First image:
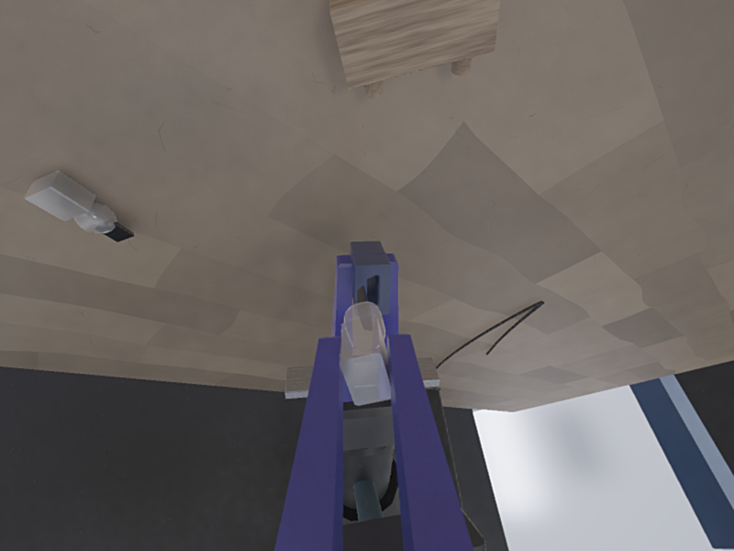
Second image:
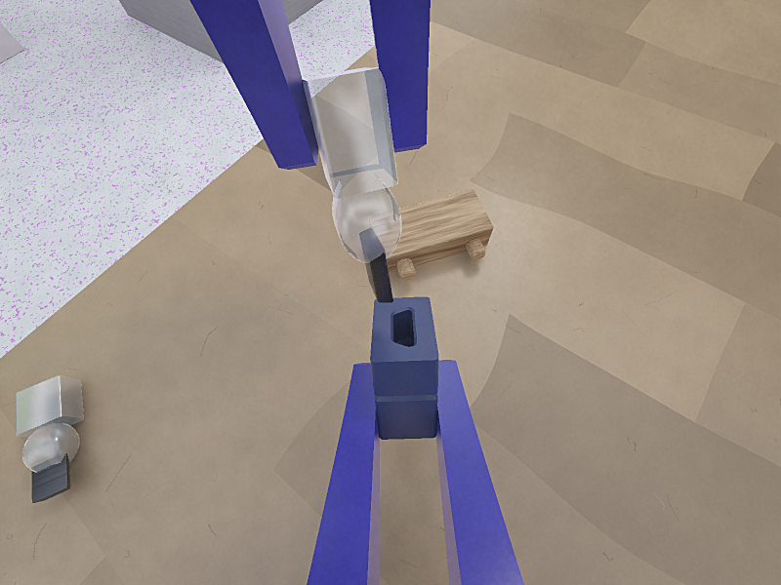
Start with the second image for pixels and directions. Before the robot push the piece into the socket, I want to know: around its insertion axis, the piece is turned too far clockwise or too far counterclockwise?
Too far counterclockwise

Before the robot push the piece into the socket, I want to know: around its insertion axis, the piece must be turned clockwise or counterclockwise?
Clockwise

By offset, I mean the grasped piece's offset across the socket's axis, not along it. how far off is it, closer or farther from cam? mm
farther, 1.9 mm

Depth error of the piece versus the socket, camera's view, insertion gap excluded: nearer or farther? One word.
farther

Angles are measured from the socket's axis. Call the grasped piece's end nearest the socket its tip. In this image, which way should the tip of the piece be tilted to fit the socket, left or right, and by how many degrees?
Left, 5 degrees

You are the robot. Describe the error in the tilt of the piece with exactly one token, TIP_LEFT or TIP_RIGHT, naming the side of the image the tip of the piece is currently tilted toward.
TIP_RIGHT

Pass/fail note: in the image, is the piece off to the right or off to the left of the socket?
Off to the left
